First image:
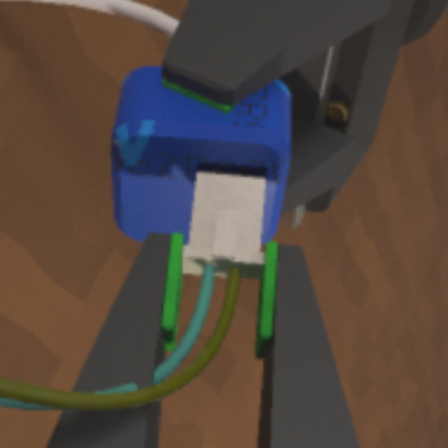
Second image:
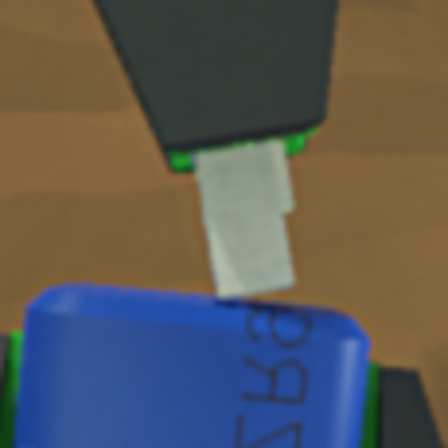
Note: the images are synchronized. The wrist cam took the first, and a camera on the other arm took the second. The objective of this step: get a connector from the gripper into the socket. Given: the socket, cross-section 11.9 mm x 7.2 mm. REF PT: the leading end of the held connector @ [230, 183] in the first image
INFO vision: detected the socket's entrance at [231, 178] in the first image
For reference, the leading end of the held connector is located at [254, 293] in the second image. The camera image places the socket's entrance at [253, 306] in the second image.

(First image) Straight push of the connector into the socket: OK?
No. Swing the connector's back end 3° right and 15° toward the camera, pivoting on its leading end. Then guide it straight in.
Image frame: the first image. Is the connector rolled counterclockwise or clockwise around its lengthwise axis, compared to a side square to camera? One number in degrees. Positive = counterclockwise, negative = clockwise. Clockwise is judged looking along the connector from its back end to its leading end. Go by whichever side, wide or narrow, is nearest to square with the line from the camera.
0
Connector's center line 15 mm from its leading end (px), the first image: [222, 265]
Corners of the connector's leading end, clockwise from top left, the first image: [197, 171], [265, 177], [262, 195], [197, 189]
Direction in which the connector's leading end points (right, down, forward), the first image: [0.04, -0.95, 0.32]
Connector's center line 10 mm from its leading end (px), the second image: [236, 188]
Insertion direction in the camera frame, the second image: [-0.11, 0.98, 0.14]
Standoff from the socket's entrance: 1.2 mm
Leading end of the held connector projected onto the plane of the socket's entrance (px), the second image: [253, 306]
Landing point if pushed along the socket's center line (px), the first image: [230, 178]
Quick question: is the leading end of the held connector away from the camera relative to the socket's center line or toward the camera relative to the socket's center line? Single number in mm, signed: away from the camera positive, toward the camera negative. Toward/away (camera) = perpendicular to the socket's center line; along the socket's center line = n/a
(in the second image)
0.0
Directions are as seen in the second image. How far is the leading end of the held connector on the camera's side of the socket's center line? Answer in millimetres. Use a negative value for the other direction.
0.0
